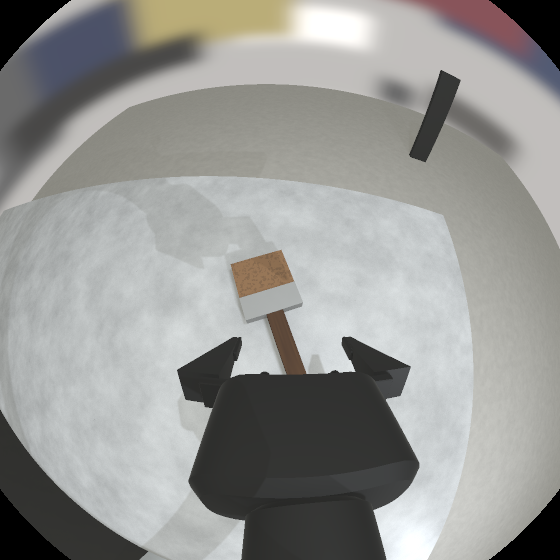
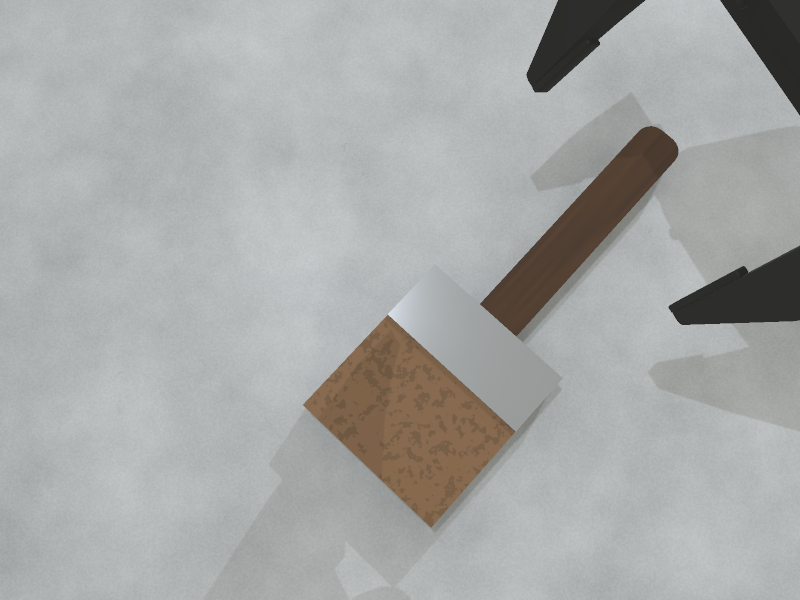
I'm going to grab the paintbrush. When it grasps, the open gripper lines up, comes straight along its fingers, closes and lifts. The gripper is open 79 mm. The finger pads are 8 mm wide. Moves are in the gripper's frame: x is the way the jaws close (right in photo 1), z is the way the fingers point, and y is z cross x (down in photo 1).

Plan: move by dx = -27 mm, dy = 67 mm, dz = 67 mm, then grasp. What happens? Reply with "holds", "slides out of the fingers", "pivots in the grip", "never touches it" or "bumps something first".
bumps something first

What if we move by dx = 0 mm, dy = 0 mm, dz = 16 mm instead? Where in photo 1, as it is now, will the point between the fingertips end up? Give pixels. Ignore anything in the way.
(291, 332)

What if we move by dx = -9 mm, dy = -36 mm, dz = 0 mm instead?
(281, 297)

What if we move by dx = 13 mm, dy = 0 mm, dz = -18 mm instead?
(312, 354)
